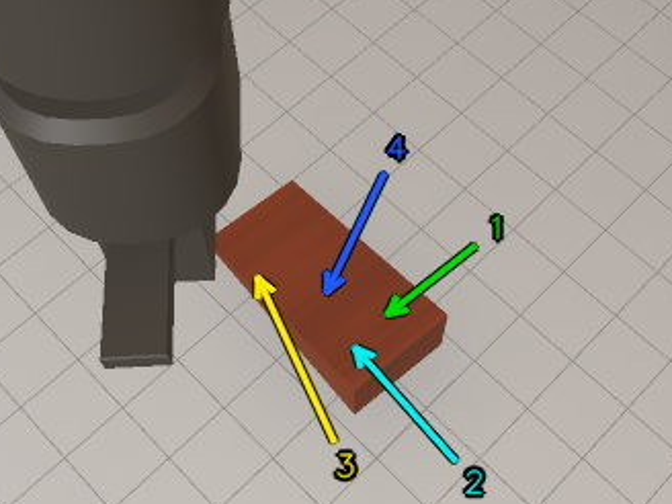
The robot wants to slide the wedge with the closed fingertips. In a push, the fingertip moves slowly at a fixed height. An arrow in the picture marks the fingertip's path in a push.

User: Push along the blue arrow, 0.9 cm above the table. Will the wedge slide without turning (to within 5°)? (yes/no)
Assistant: no
